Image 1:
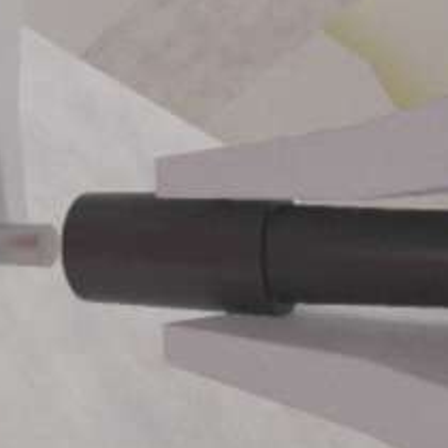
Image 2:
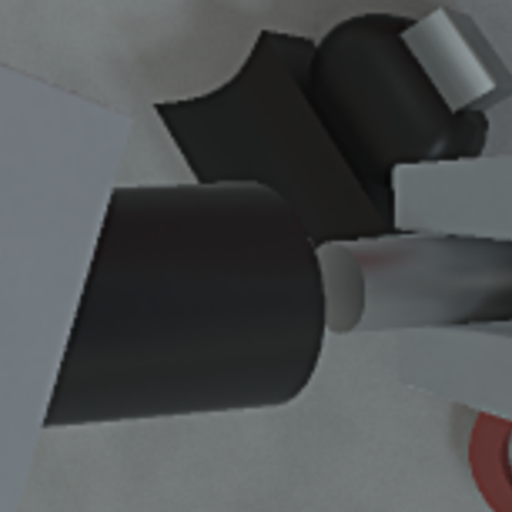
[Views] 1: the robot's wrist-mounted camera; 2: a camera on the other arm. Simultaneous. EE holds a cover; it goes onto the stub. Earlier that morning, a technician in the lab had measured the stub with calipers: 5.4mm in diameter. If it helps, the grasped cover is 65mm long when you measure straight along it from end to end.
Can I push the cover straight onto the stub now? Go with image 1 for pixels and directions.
Yes. It's lined up and straight, so guide it straight on.
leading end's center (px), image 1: (87, 246)
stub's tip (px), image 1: (48, 245)
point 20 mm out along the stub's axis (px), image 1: (214, 251)
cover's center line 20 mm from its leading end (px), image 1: (264, 252)
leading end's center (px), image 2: (259, 292)
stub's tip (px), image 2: (335, 287)
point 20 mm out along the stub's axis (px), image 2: (26, 308)
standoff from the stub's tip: 5.2 mm
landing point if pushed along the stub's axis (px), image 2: (335, 287)
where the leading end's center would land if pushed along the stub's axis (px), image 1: (48, 245)
